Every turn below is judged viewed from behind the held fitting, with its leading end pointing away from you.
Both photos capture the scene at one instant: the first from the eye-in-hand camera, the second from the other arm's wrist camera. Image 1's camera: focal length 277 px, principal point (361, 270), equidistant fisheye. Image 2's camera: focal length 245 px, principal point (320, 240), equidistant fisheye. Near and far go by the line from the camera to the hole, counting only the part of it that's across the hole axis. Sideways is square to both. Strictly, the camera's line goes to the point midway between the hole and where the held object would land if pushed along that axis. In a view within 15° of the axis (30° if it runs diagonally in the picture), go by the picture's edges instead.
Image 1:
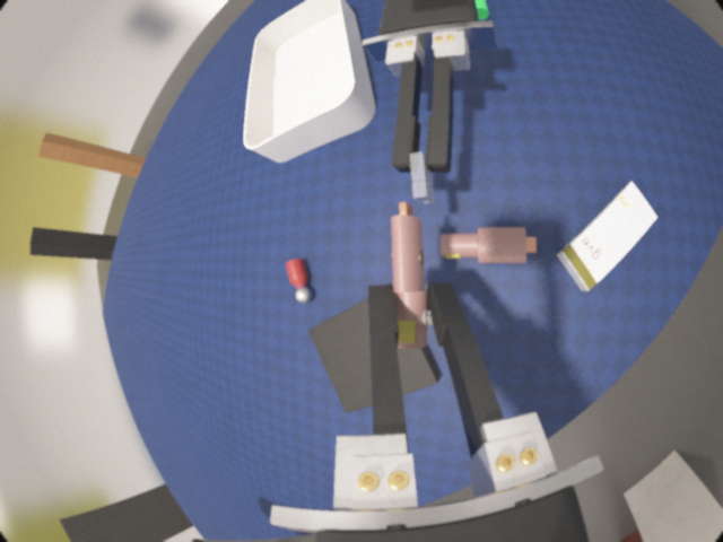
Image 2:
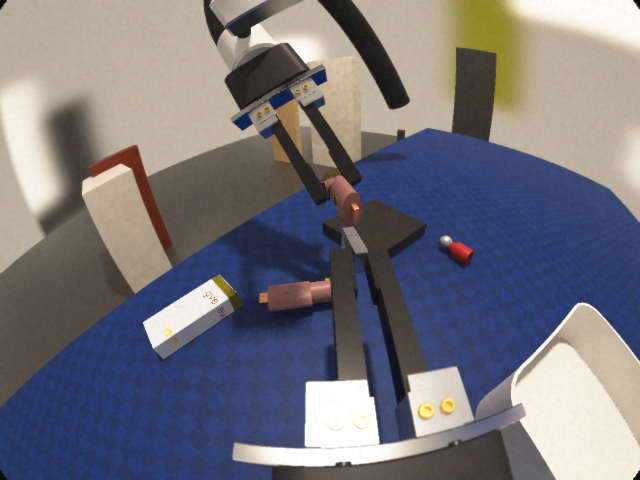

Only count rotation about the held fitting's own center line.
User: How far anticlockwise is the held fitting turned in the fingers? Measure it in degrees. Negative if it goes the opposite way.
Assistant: 28
